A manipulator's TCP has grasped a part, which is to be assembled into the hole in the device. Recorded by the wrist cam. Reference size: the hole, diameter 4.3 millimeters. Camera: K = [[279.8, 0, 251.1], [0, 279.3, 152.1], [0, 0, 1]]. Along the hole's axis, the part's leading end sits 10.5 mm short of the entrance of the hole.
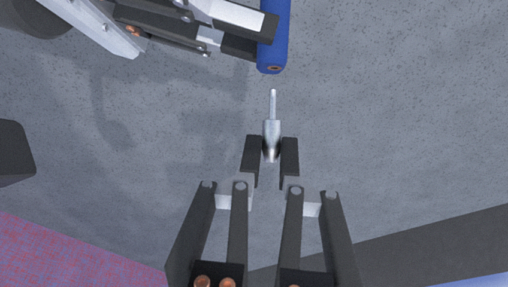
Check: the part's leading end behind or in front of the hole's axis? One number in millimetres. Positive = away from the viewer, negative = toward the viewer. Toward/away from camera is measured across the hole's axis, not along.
4.0

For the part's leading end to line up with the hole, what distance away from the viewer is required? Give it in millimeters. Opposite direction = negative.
-4.0

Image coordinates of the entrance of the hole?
[274, 68]

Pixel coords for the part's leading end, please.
[272, 88]

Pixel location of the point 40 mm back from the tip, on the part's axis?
[271, 159]

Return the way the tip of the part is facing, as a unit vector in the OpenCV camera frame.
[0.02, -1.00, -0.04]

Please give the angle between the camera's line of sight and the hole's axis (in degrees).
74°

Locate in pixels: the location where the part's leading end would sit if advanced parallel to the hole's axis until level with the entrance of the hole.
[274, 70]
